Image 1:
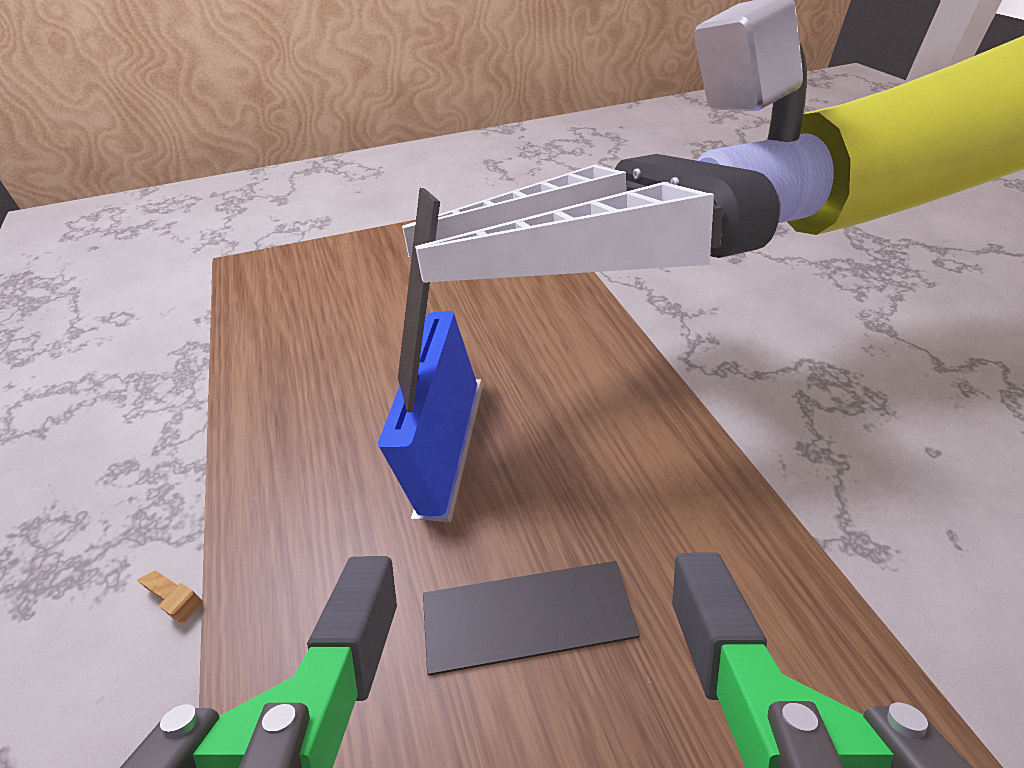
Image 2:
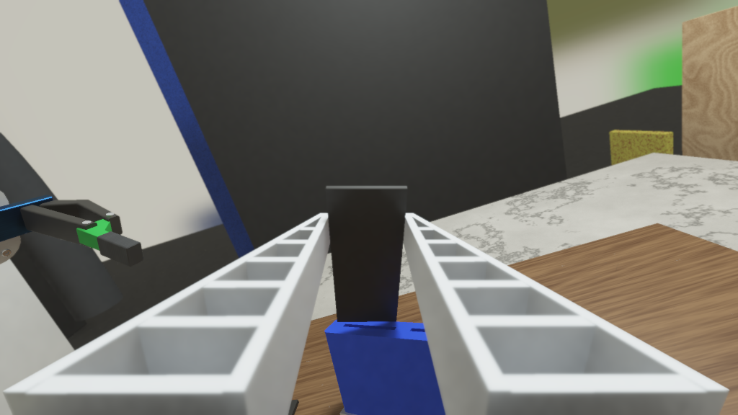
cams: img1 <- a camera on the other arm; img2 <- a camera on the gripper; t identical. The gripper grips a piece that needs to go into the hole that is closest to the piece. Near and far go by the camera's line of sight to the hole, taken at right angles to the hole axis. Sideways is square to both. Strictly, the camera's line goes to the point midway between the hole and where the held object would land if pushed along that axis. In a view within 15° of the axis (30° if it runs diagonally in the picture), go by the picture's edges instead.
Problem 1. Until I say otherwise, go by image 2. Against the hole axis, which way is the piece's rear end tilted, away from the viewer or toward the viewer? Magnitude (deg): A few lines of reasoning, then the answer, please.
If it were straight, the piece would be seen about 64° from end-on
It's seen about 36° from end-on
Its rear end leans 64 - 36 = 28° toward the viewer, so its tip points away from the viewer
So: toward, 28°

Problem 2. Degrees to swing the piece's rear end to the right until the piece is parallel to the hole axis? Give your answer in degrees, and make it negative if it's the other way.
-8

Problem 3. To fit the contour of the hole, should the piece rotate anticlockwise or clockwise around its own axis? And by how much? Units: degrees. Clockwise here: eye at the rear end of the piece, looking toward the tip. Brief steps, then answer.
Across its tip, its midline runs from (337, 320) to (396, 320)
Matched to the hole, that would run from (340, 309) to (394, 331)
So it's rolled about 25° anticlockwise
So: clockwise, 25°

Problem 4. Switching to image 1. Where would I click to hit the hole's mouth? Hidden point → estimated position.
(407, 401)

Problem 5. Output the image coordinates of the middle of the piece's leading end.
(404, 394)

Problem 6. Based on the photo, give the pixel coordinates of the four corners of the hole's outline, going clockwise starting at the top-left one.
(414, 375), (419, 375), (400, 429), (394, 429)

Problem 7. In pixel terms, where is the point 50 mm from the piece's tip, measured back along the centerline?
(416, 295)

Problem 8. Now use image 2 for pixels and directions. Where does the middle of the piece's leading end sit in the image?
(366, 320)

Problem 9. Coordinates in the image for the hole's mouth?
(368, 326)

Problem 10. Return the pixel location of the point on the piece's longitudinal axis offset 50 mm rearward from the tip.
(366, 260)

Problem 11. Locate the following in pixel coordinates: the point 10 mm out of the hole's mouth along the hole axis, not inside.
(364, 311)

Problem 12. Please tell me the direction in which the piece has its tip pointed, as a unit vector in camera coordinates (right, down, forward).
[0.00, 0.82, 0.58]

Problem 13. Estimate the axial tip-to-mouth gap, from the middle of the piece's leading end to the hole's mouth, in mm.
4.4 mm

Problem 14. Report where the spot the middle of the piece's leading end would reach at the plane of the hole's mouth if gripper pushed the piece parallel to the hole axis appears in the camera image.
(368, 326)

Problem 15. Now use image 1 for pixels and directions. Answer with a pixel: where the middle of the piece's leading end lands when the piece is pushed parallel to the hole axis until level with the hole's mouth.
(407, 401)
